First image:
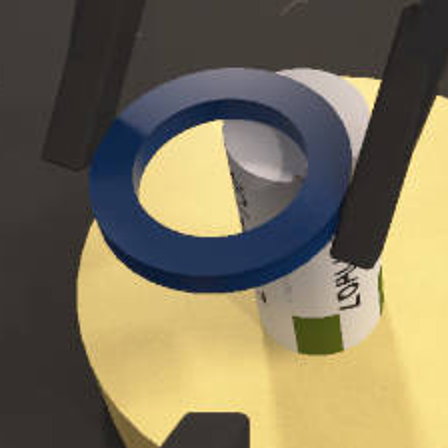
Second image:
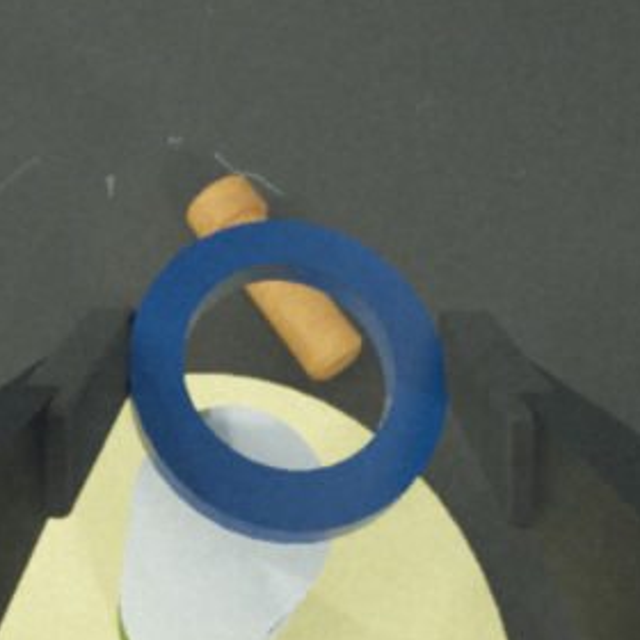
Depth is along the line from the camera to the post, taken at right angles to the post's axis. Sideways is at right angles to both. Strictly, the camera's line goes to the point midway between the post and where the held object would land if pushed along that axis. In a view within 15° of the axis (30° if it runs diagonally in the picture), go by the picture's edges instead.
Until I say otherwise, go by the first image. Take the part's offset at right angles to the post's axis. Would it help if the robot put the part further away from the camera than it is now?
Yes

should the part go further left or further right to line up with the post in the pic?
further right

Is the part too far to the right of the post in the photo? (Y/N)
N

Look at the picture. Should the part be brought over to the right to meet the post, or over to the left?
right
